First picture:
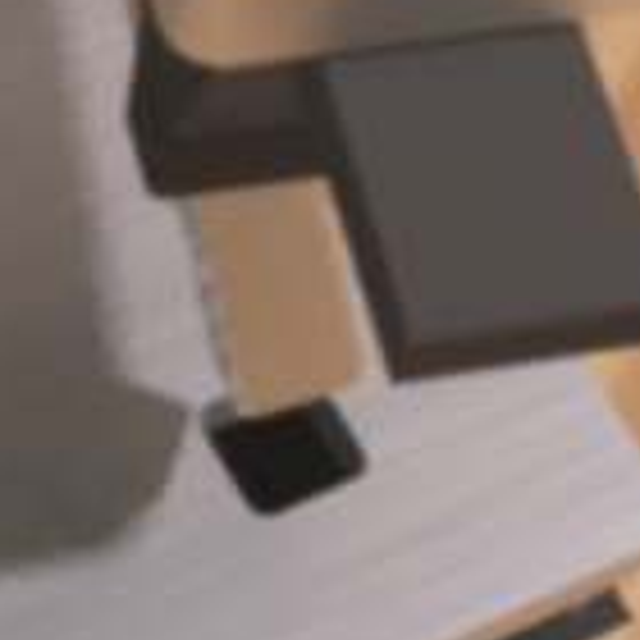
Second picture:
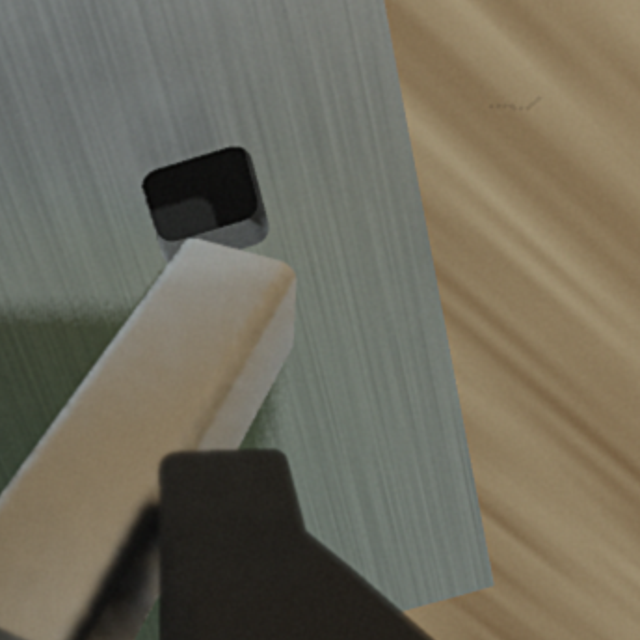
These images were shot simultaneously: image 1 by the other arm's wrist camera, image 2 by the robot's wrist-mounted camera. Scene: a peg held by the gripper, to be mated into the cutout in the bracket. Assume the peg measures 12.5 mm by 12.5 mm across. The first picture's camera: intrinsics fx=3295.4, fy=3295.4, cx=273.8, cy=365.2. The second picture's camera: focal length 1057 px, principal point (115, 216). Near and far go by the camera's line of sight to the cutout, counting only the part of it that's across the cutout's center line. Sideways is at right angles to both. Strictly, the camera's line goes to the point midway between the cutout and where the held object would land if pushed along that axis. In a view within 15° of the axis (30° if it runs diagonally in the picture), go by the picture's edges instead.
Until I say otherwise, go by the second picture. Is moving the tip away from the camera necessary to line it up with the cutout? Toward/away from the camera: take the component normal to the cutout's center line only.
no

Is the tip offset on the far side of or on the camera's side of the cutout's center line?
far side

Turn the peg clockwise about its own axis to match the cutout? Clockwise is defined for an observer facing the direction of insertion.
no

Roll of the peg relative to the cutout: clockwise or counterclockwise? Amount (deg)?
15.4 degrees clockwise

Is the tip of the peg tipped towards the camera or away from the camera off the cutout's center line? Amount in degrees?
1.5 degrees towards

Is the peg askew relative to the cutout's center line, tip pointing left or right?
right
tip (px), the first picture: (289, 366)
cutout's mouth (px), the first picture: (283, 440)
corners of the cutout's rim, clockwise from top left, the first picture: (189, 410), (308, 359), (376, 470), (257, 524)
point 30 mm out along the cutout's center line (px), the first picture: (338, 285)
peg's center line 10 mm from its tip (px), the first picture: (267, 274)
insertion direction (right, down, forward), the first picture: [-0.16, 0.47, 0.87]
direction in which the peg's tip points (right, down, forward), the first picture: [0.20, 0.82, 0.54]
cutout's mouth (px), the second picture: (206, 208)
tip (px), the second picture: (237, 296)
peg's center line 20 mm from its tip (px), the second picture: (153, 429)
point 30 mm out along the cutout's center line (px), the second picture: (255, 341)
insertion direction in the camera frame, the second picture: [-0.07, -0.42, 0.91]
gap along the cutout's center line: 17 mm
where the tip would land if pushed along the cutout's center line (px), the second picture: (212, 226)
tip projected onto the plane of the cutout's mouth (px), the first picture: (260, 451)

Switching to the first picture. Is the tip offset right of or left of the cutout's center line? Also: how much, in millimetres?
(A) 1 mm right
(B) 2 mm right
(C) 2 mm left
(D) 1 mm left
C

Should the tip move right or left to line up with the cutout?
right
